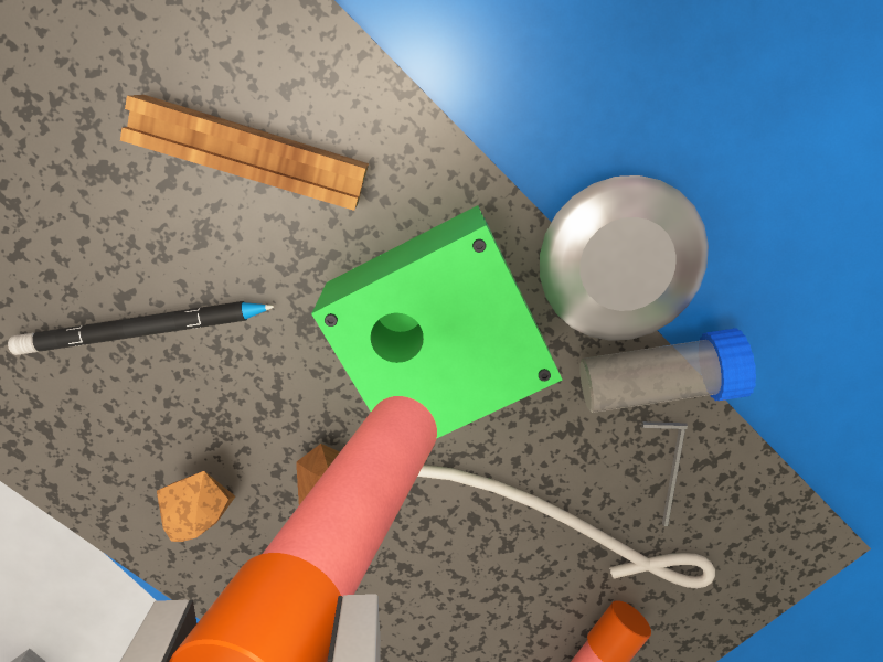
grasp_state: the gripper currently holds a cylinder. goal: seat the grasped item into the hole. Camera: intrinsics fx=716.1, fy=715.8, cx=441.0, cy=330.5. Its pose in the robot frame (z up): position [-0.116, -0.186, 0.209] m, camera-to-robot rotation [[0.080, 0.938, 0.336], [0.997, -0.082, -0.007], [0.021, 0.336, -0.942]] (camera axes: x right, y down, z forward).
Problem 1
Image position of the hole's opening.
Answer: (397, 338)

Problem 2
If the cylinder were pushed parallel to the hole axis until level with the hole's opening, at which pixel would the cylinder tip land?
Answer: (408, 337)

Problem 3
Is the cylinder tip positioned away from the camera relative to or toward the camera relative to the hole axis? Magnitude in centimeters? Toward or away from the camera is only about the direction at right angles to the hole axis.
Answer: toward, 0.07 cm

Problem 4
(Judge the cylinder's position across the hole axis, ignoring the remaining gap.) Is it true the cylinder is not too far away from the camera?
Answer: Yes

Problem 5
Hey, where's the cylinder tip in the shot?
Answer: (403, 428)

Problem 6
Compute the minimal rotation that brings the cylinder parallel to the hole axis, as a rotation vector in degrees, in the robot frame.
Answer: [-16, 0, 0]

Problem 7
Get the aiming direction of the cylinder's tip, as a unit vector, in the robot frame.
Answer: [0.00, 0.27, -0.96]

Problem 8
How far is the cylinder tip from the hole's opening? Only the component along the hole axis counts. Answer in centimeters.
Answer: 7.52 cm

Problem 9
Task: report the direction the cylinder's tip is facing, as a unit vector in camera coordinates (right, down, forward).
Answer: [0.25, -0.34, 0.90]

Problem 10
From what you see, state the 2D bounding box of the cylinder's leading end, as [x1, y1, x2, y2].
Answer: [369, 396, 437, 459]

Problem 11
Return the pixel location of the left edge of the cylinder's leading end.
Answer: (369, 420)

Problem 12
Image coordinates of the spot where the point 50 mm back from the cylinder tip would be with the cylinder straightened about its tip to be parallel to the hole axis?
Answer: (396, 533)

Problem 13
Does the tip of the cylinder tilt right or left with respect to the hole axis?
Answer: right

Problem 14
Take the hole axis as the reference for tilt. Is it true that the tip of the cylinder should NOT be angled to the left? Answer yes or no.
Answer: no

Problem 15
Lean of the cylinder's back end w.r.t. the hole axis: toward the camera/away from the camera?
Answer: away

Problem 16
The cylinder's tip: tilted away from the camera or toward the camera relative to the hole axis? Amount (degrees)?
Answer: toward, 2.8°
